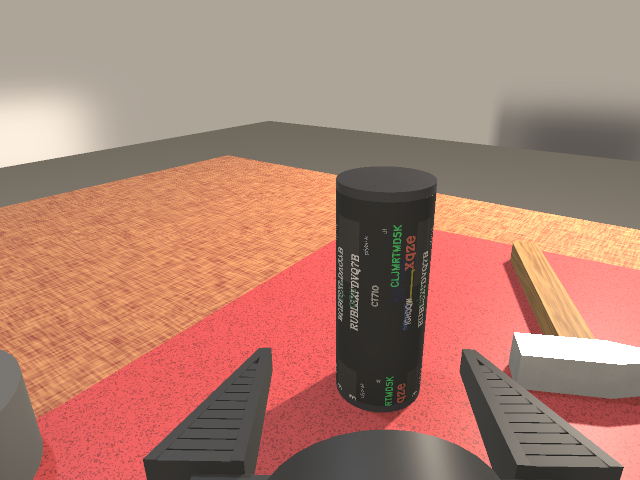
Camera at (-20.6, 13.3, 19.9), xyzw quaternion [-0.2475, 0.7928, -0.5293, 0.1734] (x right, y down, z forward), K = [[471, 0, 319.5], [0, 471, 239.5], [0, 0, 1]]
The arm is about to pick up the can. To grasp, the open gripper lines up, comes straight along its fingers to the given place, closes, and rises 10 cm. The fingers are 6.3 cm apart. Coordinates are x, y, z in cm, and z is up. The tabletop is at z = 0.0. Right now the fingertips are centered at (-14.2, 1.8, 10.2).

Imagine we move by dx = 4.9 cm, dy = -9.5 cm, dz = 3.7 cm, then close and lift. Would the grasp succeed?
No.
